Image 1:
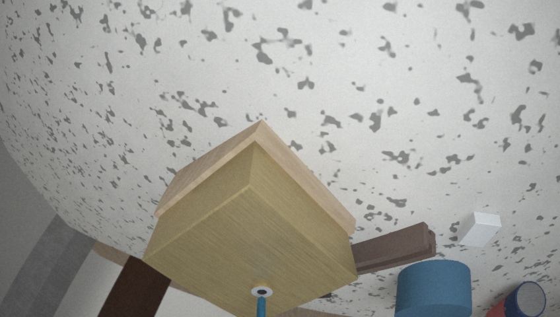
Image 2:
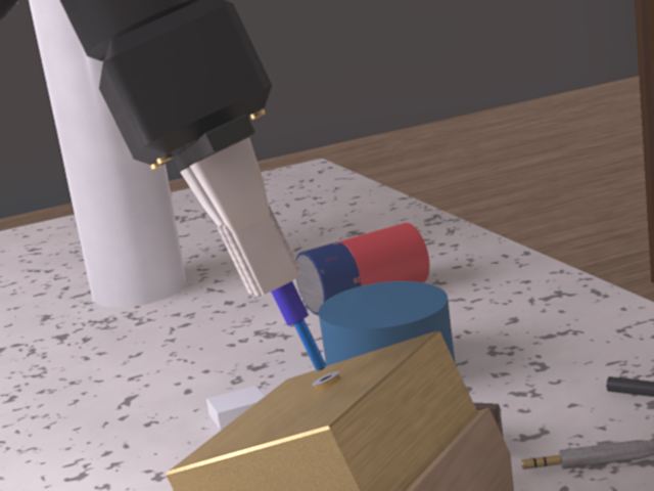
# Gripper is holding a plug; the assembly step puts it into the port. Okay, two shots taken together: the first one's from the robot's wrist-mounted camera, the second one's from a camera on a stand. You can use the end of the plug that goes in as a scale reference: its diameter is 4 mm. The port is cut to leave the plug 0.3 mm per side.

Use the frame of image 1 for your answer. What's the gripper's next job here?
It's lined up and straight, so push it straight in.

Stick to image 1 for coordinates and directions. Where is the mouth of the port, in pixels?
[261, 292]

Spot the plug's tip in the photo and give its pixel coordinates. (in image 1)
[261, 298]

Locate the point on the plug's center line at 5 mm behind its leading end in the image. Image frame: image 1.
[261, 307]

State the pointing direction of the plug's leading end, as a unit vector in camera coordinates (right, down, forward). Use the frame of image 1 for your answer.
[0.00, -0.52, 0.85]

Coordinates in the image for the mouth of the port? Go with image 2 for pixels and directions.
[325, 378]

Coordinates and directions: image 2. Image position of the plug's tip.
[321, 369]

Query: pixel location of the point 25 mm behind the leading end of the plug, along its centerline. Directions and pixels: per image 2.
[288, 301]

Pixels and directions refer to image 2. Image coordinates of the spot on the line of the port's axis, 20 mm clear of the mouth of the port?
[299, 323]

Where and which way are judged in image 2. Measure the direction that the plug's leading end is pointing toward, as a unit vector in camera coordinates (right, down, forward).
[0.43, 0.90, 0.10]

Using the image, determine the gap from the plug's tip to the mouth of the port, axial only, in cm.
0.3 cm

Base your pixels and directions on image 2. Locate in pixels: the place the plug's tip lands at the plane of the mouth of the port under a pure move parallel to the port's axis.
[326, 378]

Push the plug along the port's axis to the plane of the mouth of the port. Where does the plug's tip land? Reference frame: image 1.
[261, 292]
